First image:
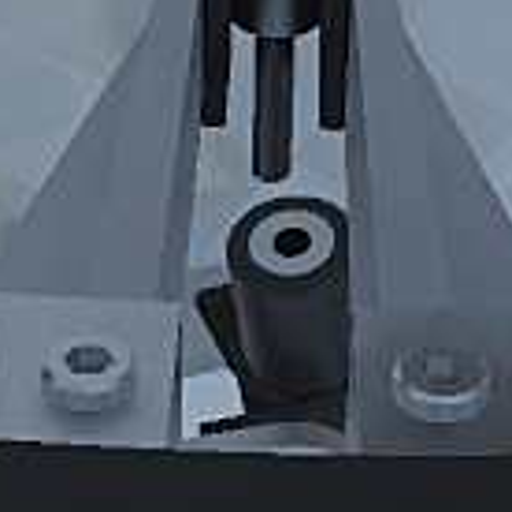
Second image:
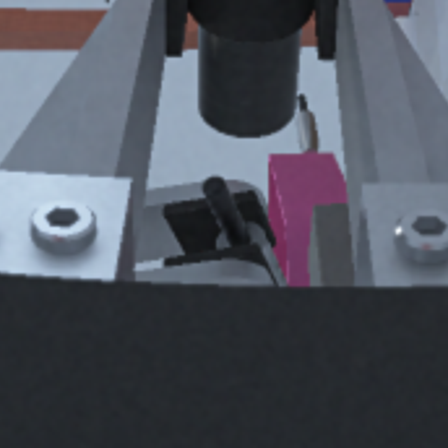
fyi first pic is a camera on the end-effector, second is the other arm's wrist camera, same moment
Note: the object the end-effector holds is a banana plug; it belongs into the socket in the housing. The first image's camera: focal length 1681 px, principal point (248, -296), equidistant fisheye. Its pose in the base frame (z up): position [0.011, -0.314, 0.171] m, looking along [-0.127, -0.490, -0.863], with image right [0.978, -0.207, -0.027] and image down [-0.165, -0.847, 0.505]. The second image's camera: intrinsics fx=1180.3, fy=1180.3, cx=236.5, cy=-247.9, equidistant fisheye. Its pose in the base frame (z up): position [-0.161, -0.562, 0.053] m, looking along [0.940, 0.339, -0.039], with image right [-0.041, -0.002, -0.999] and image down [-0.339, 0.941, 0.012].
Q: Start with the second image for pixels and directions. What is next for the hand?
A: Tilt the banana plug's rear end 16 degrees left and 8 degrees closer to the camera, pivoting on its leading end. Move the banana plug 5 mm right and 1 mm farther from the camera. Then slide it straight in.
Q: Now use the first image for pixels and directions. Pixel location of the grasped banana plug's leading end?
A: (271, 176)
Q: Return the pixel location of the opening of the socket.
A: (291, 242)
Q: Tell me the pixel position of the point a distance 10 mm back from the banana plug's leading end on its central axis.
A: (273, 90)
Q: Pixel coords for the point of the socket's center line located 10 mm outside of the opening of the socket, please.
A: (282, 182)
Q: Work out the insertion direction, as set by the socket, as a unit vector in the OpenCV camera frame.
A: [0.11, 0.85, 0.51]
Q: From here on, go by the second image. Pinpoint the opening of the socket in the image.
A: (247, 106)
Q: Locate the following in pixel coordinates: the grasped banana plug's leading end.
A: (212, 183)
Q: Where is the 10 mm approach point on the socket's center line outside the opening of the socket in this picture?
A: (245, 153)
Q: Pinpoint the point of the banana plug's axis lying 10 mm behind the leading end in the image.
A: (228, 217)
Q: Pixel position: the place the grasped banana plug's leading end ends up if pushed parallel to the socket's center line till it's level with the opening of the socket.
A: (213, 109)
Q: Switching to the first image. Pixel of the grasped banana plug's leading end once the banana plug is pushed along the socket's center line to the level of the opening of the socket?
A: (287, 277)
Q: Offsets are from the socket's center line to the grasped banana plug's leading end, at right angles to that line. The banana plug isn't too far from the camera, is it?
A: No, it isn't.
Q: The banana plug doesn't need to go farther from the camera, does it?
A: Yes, it does.
